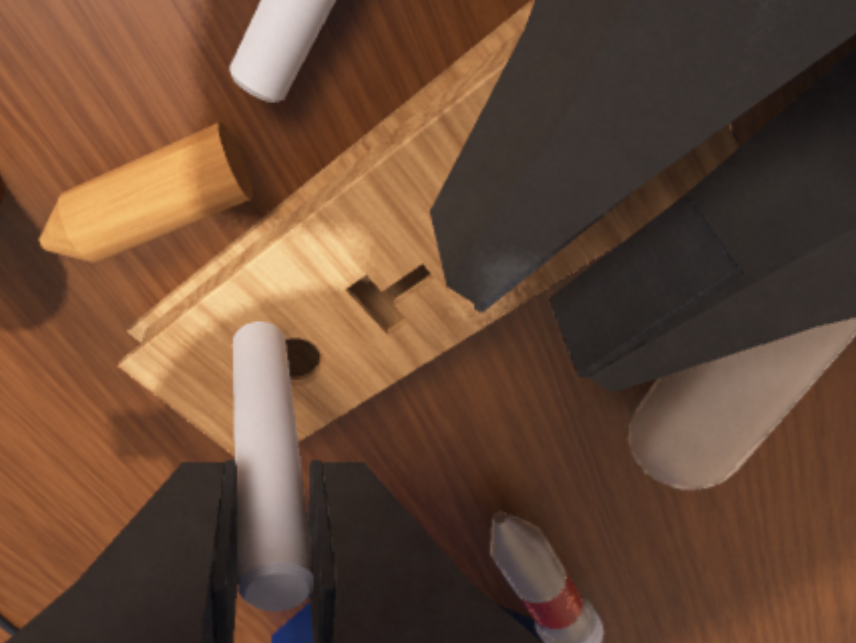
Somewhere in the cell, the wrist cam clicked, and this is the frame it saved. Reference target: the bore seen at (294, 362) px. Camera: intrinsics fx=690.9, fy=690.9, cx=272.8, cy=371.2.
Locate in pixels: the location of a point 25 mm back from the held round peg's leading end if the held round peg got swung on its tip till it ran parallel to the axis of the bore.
(256, 430)
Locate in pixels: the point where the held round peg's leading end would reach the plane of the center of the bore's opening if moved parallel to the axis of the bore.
(259, 334)
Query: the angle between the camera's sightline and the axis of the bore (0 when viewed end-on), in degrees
38
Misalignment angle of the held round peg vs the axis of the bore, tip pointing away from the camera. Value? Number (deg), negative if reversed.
0
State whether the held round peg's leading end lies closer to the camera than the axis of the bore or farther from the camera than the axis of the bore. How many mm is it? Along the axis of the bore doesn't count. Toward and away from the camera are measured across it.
7.0 mm closer
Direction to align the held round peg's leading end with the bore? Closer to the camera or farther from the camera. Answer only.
Farther
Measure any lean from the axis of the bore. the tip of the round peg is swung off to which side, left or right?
left
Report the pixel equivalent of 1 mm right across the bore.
5.0
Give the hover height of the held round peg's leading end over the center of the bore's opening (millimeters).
2.2
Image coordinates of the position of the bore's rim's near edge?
(294, 341)
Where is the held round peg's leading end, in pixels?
(258, 340)
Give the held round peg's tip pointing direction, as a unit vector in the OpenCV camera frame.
[-0.06, -0.61, 0.79]
